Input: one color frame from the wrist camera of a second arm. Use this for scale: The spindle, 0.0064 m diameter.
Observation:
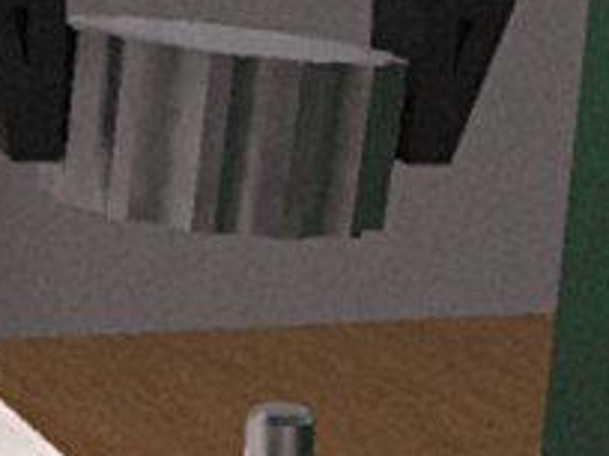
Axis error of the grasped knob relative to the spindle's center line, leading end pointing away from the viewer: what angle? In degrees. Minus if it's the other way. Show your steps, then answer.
If it were straight, the grasped knob would be seen about 81° from end-on
It's seen about 81° from end-on
Its rear end leans 81 - 81 = 0°
So: 0

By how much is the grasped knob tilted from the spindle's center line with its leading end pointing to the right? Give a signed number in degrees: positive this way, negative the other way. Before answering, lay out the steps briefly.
Leading end at [210, 204]
10 mm back along its center line: [224, 91]
If it were straight, that would be at [215, 91]
The difference has a component of 8.0 px to the right
At about 11.32 px/mm, that's 8.0 / 11.32 = 0.7 mm
Its rear end leans asin(0.7 / 10) = 4° that way, so its leading end points to the left
So: -4

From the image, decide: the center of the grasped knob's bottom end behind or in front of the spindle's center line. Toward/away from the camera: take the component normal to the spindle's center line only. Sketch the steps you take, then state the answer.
Leading end at [210, 204], spindle at [282, 409]
Gap along the axis ≈ 19.2 mm
Pushed straight on, it lands at [200, 409]
Its miss has a component of 4.7 px toward the viewer
Scale that way ≈ 2.78 px/mm
Offset = 4.7 / 2.78 = 1.7 mm
So: in front

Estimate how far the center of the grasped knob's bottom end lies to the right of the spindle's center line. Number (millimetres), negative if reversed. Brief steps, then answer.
Leading end at [210, 204], spindle at [282, 409]
Gap along the axis ≈ 19.2 mm
Pushed straight on, it lands at [200, 409]
Its miss has a component of 81.5 px to the left
Scale that way ≈ 10.71 px/mm
Offset = 81.5 / 10.71 = 7.6 mm
So: -7.6

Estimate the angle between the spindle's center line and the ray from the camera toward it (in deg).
75

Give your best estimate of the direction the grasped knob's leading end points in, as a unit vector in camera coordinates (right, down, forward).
[-0.11, 0.94, 0.32]

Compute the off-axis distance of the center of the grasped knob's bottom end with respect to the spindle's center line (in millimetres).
7.8
